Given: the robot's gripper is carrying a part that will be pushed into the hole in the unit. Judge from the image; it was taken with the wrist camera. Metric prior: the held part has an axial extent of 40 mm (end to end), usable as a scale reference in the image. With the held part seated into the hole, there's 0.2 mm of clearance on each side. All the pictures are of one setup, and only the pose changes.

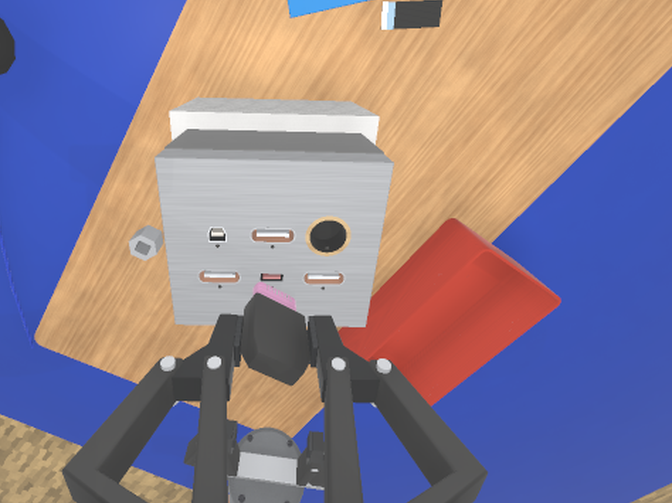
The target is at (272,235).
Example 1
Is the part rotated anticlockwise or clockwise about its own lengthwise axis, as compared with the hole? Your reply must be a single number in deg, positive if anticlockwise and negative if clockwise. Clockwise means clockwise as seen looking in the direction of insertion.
-31

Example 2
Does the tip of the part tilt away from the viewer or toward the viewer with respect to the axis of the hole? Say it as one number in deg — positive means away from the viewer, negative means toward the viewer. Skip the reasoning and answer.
0

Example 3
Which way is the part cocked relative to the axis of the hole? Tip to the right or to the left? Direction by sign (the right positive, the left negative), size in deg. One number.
-1

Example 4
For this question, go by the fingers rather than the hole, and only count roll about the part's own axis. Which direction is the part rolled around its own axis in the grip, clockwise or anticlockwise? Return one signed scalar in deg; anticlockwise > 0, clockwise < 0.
-31

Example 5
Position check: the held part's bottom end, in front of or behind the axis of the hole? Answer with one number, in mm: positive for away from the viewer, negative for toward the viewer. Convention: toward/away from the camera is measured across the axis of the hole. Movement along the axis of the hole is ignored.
17

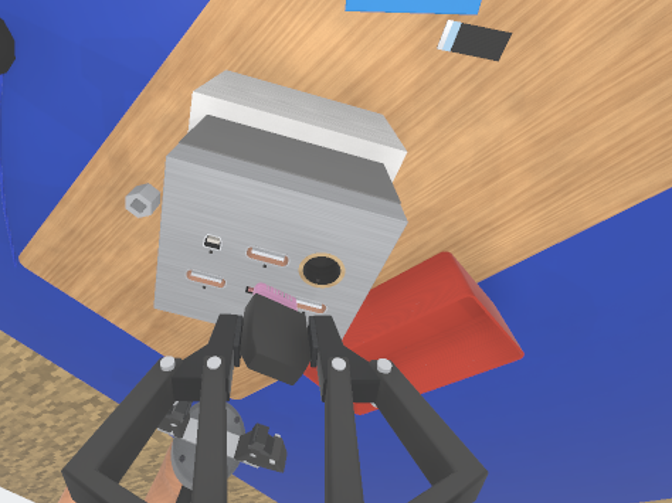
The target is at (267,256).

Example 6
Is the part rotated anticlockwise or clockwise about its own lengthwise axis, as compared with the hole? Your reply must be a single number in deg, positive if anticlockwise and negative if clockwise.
-15

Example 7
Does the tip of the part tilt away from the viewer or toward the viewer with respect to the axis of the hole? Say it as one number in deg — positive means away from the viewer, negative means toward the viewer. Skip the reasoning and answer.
8

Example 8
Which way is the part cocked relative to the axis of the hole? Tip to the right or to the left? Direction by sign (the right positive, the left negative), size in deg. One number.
-5

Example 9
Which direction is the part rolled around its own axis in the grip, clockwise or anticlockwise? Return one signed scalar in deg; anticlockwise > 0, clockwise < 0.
-28

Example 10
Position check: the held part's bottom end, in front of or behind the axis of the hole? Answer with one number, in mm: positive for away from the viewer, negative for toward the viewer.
5

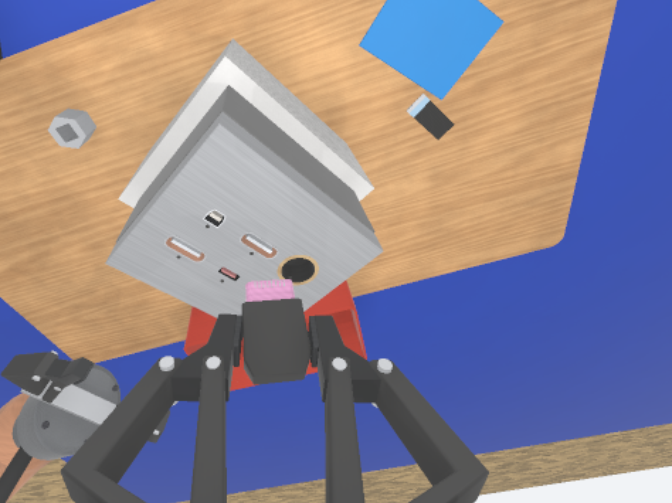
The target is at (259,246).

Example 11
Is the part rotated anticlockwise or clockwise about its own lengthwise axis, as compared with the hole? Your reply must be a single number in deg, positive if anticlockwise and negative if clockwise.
40

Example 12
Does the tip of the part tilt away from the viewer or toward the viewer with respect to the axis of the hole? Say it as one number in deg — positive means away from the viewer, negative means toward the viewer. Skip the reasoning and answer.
-9

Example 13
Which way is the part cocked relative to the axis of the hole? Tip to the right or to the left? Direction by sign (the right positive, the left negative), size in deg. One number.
-3

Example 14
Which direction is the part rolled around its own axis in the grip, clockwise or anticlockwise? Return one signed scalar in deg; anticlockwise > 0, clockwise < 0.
-1

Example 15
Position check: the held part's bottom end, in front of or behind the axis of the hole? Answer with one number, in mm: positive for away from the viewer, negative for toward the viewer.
-2

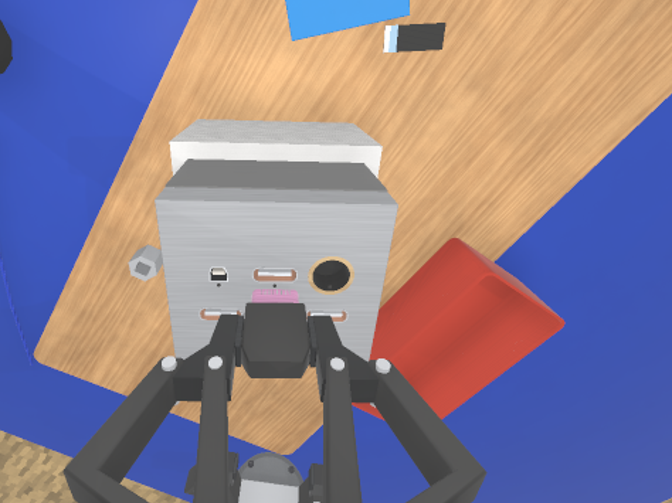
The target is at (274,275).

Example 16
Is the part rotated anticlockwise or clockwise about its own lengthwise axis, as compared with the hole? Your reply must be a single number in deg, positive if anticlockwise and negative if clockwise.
0

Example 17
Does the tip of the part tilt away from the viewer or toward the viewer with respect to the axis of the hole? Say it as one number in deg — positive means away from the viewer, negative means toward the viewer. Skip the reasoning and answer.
0

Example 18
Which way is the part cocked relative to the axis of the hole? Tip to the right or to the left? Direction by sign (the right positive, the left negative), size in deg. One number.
0

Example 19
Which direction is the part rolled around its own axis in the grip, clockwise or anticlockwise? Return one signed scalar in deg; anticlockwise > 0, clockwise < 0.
0

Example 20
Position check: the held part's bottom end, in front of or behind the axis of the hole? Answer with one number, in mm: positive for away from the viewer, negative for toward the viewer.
0

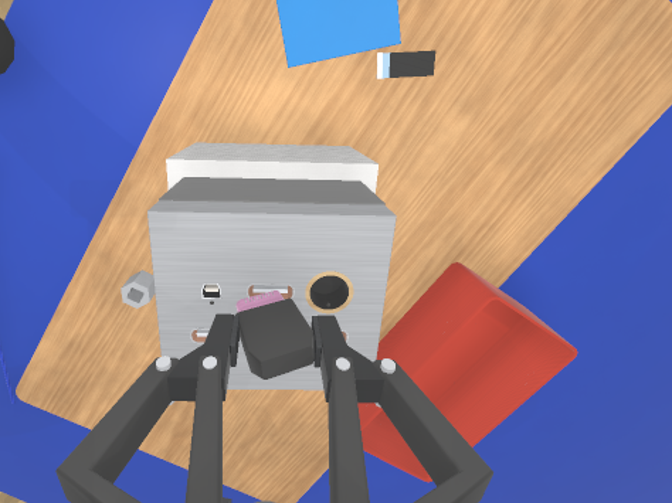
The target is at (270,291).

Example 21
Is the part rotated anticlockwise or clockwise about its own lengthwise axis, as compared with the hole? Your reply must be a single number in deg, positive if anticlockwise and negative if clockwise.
7

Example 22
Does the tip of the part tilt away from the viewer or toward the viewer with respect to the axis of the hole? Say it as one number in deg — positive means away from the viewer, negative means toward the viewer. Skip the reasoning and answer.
2

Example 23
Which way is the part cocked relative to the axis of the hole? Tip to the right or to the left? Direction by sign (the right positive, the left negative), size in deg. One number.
-17

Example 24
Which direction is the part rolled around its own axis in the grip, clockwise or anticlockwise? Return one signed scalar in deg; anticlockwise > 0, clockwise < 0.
7

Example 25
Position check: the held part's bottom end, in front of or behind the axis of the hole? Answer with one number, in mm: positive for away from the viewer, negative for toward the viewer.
0

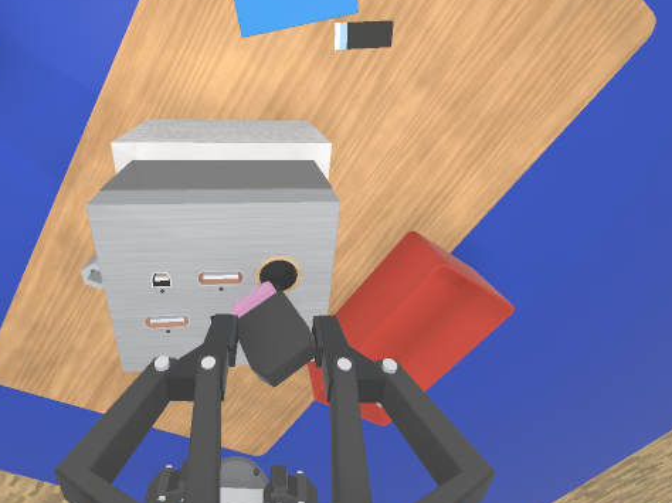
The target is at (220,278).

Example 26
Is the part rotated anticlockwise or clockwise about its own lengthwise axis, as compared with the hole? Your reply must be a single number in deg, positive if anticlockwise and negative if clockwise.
25

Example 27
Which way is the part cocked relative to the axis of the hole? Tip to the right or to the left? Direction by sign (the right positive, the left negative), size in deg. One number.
-20

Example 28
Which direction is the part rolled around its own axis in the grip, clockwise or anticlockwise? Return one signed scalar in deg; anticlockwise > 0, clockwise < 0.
25

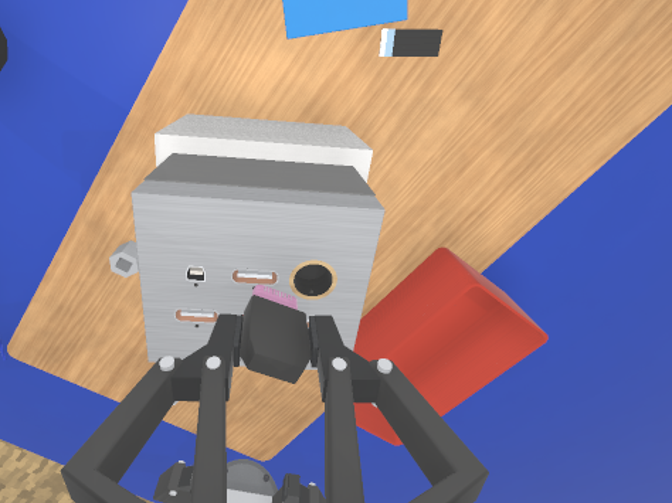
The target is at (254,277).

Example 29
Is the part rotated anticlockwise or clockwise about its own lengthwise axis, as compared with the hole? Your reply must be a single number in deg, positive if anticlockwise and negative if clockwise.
-20

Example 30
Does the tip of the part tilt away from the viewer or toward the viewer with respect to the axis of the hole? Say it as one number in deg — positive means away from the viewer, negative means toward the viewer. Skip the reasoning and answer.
1

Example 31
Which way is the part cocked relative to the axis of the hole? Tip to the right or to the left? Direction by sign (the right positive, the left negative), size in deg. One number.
0

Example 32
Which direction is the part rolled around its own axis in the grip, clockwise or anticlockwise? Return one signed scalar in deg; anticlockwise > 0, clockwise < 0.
-23

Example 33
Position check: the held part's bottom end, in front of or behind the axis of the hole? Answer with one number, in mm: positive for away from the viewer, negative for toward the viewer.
3

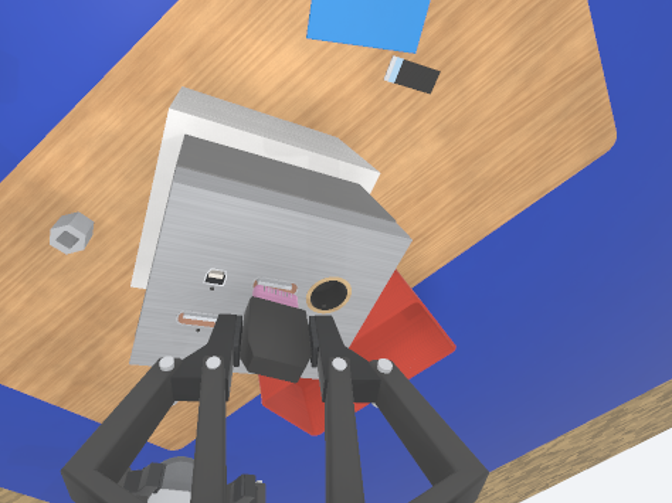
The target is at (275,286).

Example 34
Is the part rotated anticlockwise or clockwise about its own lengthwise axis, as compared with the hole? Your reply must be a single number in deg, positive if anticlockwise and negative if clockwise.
0

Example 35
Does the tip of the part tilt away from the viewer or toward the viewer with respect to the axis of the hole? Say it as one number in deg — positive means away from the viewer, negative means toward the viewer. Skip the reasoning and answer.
5

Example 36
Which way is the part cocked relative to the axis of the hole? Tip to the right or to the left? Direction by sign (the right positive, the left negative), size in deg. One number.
8

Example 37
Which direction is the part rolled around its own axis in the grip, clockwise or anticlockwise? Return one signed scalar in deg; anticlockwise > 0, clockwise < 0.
-18

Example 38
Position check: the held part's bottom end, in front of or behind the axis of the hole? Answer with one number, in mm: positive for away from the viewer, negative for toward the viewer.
2
